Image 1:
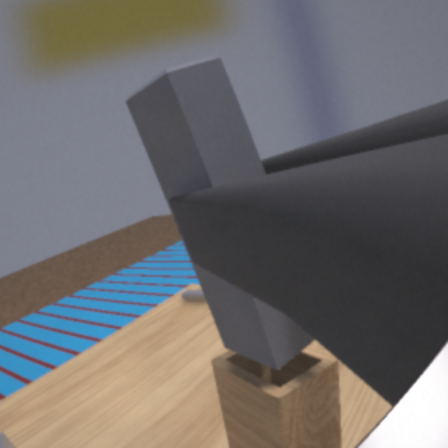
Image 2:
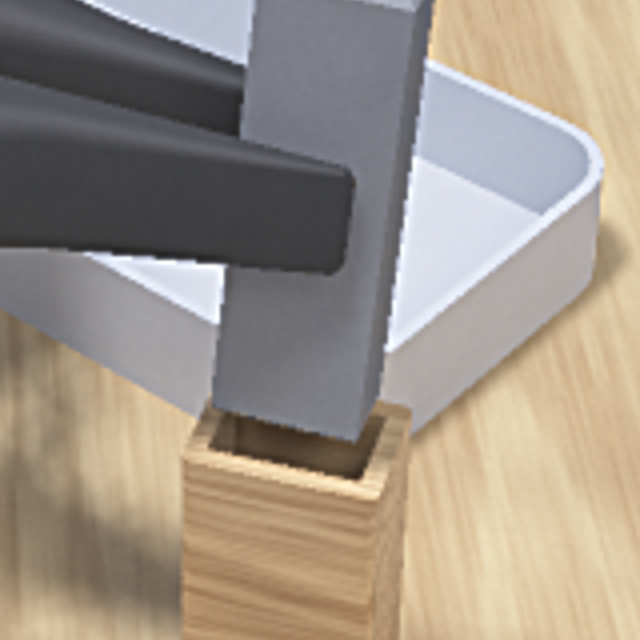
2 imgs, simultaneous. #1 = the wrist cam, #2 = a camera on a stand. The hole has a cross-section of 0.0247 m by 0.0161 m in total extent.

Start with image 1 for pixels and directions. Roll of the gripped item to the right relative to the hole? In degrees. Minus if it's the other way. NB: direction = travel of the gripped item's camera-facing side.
0.0

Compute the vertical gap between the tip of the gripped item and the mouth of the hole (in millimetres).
5.1

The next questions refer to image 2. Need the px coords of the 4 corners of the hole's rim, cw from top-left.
[237, 384], [387, 416], [361, 482], [206, 449]

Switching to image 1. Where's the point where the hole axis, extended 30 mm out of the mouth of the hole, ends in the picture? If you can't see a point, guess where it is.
[255, 260]

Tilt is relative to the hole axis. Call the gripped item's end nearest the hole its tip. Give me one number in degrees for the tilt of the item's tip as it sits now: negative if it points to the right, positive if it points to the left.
-8.2°

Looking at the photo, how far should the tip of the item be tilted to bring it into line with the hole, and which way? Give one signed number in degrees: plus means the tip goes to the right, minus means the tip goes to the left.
-8.2°

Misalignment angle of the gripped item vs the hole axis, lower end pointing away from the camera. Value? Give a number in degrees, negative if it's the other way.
2.9

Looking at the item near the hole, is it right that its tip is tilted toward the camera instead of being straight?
No

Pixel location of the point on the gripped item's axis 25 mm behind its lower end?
[242, 266]

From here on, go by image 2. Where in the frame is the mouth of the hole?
[297, 432]

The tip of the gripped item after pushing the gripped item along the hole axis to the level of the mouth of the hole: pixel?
[294, 429]

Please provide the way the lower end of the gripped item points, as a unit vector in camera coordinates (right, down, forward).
[-0.08, 0.89, 0.46]

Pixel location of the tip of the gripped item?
[294, 404]

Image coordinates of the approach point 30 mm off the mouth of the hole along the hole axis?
[302, 282]

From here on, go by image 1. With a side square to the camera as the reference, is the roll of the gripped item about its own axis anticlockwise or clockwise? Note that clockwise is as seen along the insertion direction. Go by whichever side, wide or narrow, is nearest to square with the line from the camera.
anticlockwise

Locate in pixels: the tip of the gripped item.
[269, 346]

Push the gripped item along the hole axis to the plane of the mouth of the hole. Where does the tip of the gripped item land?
[272, 362]

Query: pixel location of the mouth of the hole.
[272, 360]

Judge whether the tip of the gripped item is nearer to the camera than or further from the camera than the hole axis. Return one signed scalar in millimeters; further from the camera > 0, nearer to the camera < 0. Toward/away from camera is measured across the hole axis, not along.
-1.0

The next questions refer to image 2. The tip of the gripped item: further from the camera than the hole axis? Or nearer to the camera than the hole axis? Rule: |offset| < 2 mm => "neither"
neither

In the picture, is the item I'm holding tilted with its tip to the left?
Yes

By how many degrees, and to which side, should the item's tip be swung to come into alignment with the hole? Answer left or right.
4.6 degrees, right
